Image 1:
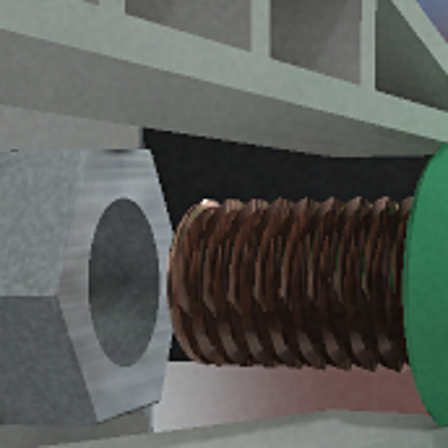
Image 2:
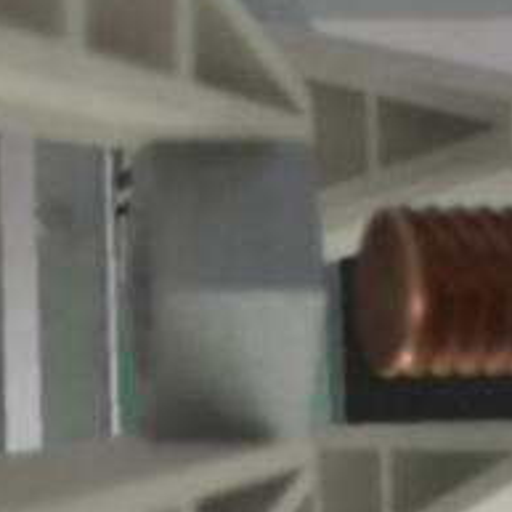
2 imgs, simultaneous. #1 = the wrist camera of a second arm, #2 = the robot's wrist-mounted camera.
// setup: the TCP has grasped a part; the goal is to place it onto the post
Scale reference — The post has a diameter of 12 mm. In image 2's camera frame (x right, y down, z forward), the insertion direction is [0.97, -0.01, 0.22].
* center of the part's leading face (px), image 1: (125, 282)
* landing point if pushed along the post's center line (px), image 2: (380, 291)
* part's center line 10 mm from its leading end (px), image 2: (144, 291)
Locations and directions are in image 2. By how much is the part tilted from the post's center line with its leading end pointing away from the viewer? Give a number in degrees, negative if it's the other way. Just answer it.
-5
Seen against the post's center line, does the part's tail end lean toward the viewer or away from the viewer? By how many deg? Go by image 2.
5° away
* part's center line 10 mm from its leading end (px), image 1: (3, 283)
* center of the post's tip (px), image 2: (380, 291)
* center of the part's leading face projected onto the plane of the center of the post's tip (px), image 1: (202, 283)
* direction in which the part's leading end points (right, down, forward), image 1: [0.95, 0.00, -0.31]
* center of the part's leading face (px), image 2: (292, 291)
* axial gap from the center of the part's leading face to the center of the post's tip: 6.3 mm
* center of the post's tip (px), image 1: (202, 283)
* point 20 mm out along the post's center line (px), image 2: (90, 293)
